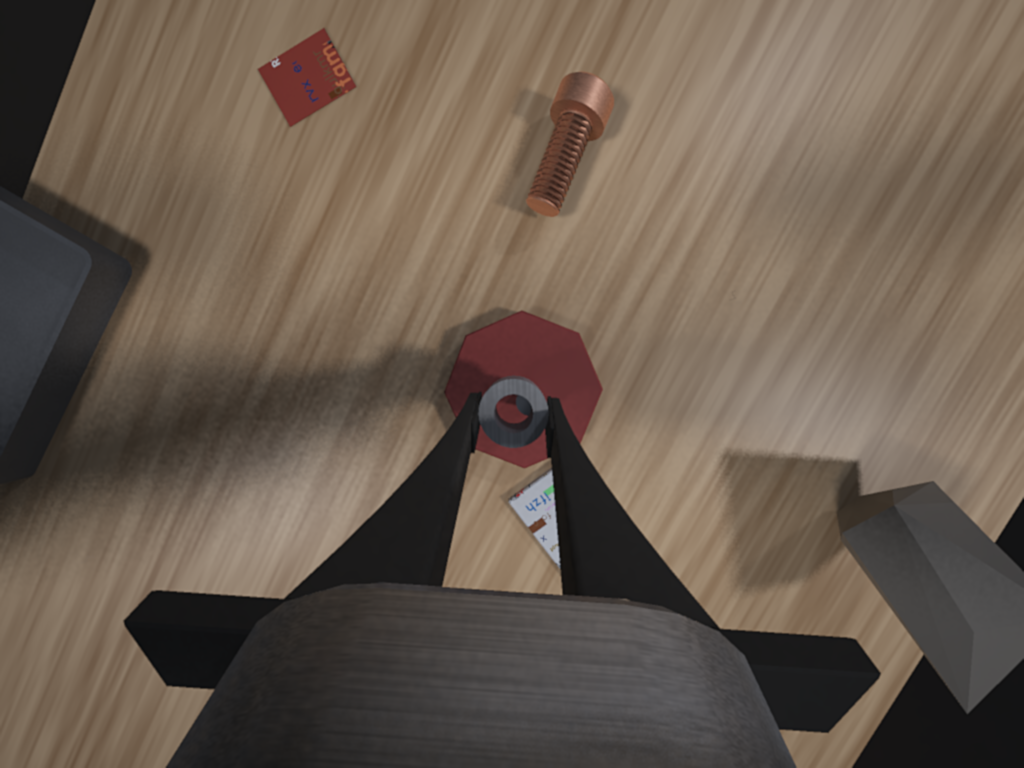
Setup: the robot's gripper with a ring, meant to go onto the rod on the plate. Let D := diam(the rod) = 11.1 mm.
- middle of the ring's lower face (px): [513, 406]
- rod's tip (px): [530, 402]
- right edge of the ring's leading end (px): [544, 406]
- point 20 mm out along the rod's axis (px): [532, 409]
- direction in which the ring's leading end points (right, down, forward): [0.01, -0.09, 1.00]
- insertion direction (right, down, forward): [0.01, -0.08, 1.00]

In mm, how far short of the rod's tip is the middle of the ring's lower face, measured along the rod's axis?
Unclear when looking along the axis: about 0 to 13 mm. A side view would help.
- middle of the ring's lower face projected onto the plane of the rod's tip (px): [513, 406]
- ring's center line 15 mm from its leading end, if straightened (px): [513, 411]

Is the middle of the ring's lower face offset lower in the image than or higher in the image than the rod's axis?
lower

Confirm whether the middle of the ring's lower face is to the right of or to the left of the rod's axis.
left

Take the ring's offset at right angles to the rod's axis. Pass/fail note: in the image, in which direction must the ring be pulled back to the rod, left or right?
Right
